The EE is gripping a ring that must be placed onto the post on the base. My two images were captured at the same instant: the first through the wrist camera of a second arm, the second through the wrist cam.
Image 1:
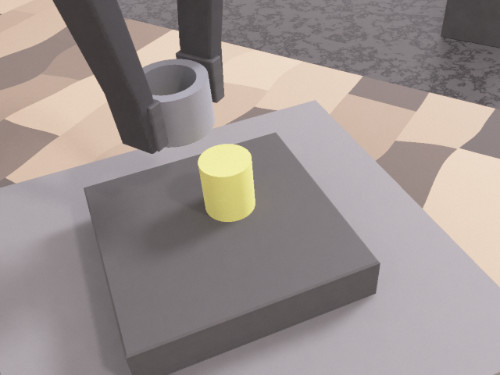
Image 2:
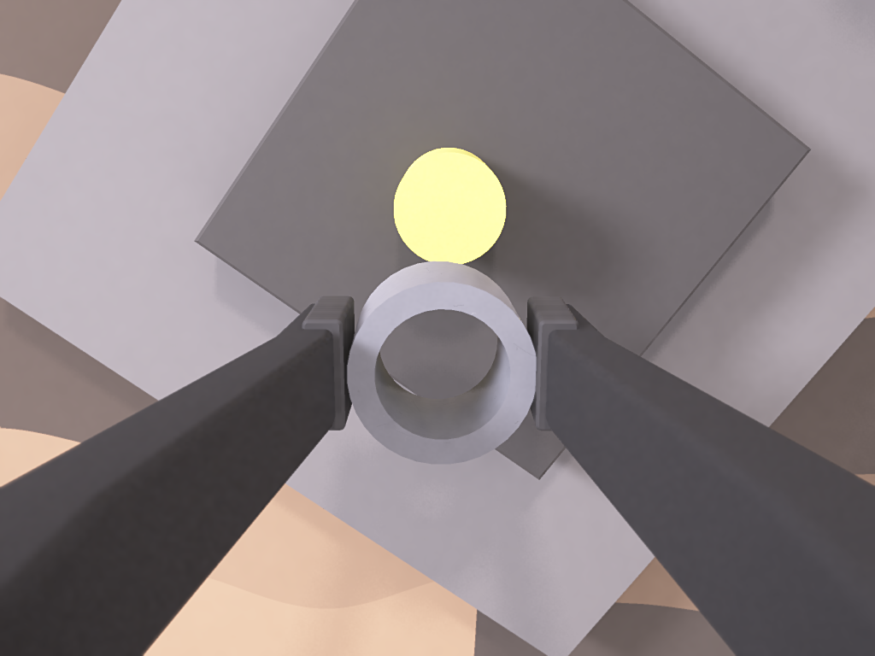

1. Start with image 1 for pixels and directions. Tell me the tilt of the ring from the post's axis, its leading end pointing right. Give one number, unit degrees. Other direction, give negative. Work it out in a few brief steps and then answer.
Leading end at [177, 124]
20 mm back along its center line: [168, 82]
If it were straight, that would be at [169, 81]
The difference has a component of 1.0 px left
At about 2.57 px/mm, that's 1.0 / 2.57 = 0.4 mm
Its tail end leans asin(0.4 / 20) = 1° that way, so its leading end points right
Answer: +1
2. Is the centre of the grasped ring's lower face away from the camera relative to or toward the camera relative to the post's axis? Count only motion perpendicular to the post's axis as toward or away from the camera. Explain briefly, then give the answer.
Leading end at [177, 124], post at [224, 159]
Gap along the axis ≈ 8.7 mm
Pushed straight on, it lands at [180, 141]
Its miss has a component of 25.0 px away from the camera
Scale that way ≈ 1.41 px/mm
Offset = 25.0 / 1.41 = 17.7 mm
Answer: Away
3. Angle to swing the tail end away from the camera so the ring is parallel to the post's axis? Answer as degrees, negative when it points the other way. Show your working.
Leading end at [177, 124]
20 mm back along its center line: [168, 82]
If it were straight, that would be at [169, 81]
The difference has a component of 0.8 px toward the camera
At about 1.24 px/mm, that's 0.8 / 1.24 = 0.6 mm
Its tail end leans asin(0.6 / 20) = 2° that way, so its leading end points away from the camera
Answer: +2
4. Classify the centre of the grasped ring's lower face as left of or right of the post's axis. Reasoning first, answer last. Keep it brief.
Leading end at [177, 124], post at [224, 159]
Gap along the axis ≈ 8.7 mm
Pushed straight on, it lands at [180, 141]
Its miss has a component of 40.5 px left
Scale that way ≈ 2.4 px/mm
Offset = 40.5 / 2.4 = 16.9 mm
Answer: Left
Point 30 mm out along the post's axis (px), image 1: [216, 95]
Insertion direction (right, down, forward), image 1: [0.07, 0.75, 0.66]
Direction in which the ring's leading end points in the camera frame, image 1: [0.08, 0.72, 0.69]
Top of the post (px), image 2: [449, 209]
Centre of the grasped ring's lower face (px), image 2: [438, 342]
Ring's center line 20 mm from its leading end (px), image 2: [442, 373]
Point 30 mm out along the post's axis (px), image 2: [451, 230]
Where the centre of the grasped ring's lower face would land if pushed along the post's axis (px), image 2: [438, 331]
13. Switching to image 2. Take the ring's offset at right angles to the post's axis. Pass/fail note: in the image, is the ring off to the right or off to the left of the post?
Off to the left
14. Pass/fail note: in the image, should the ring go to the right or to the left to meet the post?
To the right
